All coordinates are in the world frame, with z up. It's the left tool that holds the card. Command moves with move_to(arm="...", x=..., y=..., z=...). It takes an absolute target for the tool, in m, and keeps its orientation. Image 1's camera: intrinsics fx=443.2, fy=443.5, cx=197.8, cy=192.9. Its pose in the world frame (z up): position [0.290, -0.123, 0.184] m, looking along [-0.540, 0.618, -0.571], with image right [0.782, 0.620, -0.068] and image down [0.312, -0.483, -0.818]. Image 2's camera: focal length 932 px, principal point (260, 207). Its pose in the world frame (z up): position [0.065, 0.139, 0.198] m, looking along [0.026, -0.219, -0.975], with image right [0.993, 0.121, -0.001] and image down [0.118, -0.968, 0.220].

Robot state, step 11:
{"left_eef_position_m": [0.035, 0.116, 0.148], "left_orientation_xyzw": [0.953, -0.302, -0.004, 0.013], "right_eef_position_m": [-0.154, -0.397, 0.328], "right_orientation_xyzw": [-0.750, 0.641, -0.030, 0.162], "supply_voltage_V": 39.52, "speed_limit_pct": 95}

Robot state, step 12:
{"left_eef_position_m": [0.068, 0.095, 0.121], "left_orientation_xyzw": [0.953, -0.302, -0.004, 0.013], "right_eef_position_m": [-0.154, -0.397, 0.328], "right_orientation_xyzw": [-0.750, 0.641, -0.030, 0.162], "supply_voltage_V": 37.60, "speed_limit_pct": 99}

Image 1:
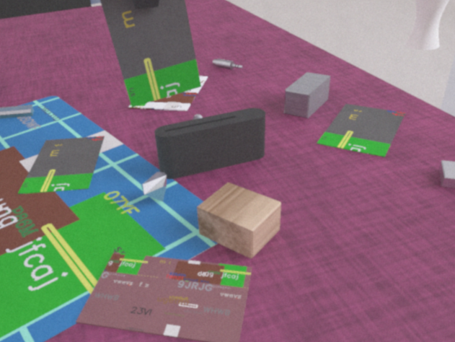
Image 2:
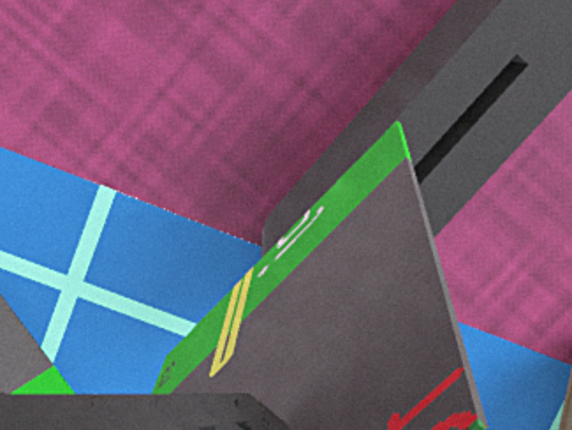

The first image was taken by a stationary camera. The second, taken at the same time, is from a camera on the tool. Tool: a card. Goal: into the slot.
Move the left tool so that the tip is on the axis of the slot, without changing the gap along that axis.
move_to(arm="left", x=0.091, y=0.104, z=0.121)
